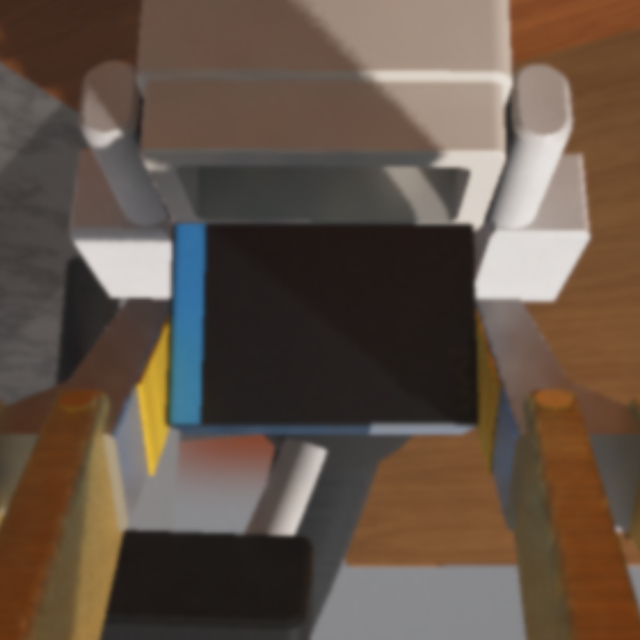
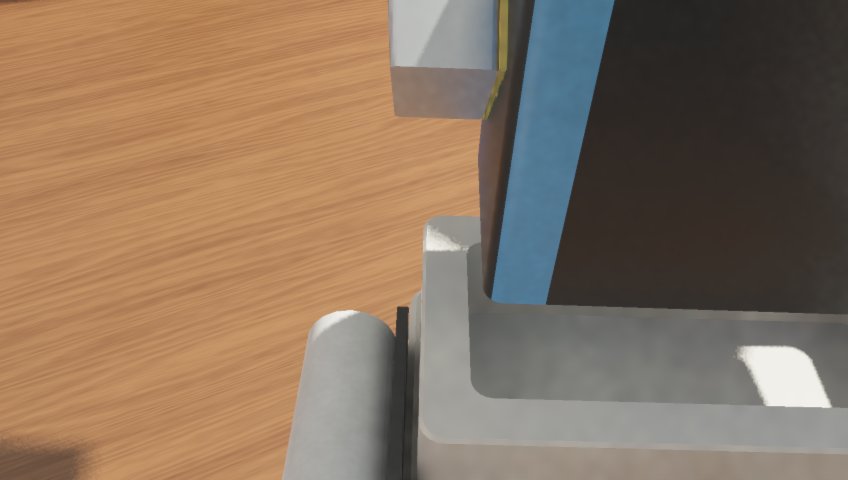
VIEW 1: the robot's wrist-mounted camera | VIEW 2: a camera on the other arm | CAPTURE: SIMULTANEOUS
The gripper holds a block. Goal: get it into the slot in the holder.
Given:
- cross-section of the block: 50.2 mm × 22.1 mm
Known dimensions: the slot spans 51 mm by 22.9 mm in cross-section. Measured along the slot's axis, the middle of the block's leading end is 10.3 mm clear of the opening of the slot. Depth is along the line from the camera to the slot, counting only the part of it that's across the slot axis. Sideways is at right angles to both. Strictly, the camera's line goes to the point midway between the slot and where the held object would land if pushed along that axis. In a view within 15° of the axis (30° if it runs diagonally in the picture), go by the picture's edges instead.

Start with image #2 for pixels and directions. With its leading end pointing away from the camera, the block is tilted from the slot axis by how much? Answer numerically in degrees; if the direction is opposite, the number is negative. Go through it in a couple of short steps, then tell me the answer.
Leading end at [723, 227]
20 mm back along its center line: [793, 66]
If it were straight, that would be at [785, 53]
The difference has a component of 9.5 px towards the camera
At about 5.41 px/mm, that's 9.5 / 5.41 = 1.8 mm
Its tail end leans asin(1.8 / 20) = 5° that way, so its leading end points away from the camera
Answer: 5

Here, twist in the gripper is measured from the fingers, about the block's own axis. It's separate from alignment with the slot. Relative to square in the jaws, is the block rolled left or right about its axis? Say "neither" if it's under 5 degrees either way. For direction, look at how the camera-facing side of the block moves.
neither

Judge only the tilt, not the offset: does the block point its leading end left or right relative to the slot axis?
left

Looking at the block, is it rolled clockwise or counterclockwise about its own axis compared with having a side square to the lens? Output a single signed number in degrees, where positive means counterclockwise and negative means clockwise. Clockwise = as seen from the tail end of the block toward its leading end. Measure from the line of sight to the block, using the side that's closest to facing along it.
28

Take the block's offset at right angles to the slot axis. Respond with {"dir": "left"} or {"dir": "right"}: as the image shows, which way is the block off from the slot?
{"dir": "left"}

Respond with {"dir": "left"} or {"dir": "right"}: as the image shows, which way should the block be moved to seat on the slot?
{"dir": "right"}

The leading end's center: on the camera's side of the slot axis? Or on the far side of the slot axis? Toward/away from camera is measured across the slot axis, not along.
far side
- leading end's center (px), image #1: [325, 241]
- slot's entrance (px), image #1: [325, 195]
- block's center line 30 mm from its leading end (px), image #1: [324, 411]
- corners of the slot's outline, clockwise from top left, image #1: [173, 165], [473, 167], [456, 222], [197, 220]
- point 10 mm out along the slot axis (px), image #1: [324, 246]
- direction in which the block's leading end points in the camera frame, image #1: [0.00, -0.99, 0.14]
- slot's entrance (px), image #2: [703, 318]
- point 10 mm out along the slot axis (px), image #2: [728, 250]
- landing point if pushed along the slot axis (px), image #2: [698, 297]
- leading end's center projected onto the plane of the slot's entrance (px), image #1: [326, 187]
